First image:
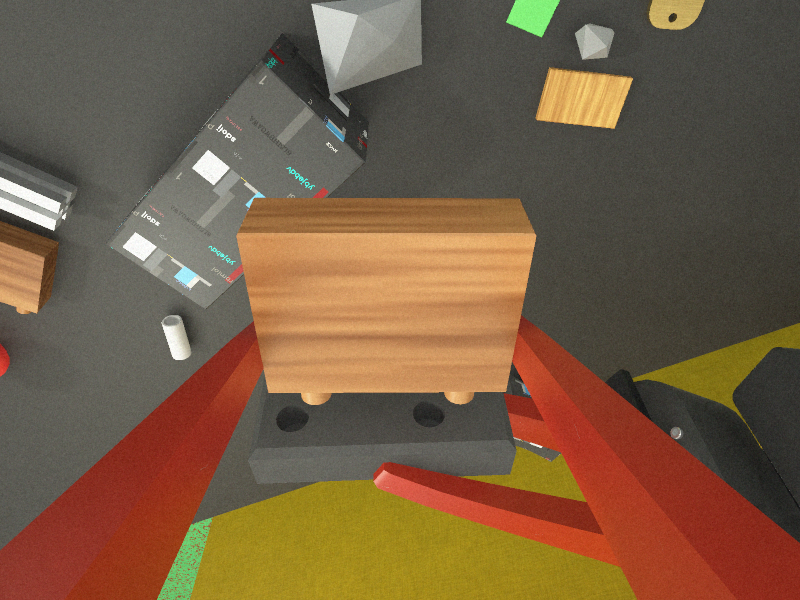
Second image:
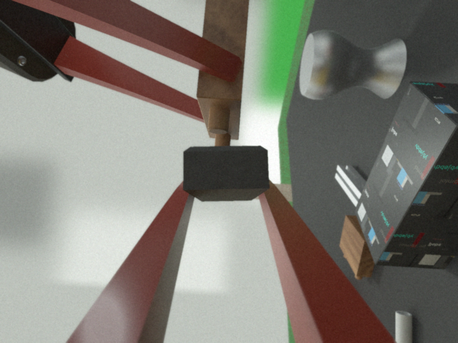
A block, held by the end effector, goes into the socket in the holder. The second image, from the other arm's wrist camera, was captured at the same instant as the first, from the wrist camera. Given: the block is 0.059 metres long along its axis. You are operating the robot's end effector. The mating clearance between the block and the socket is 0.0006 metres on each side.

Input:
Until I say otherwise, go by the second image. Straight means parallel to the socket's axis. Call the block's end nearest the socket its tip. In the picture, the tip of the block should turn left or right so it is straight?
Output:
right

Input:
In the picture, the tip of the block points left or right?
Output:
left

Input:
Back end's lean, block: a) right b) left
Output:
a

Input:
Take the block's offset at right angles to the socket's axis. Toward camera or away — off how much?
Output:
8 mm toward the camera.

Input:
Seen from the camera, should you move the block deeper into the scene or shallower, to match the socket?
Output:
Deeper
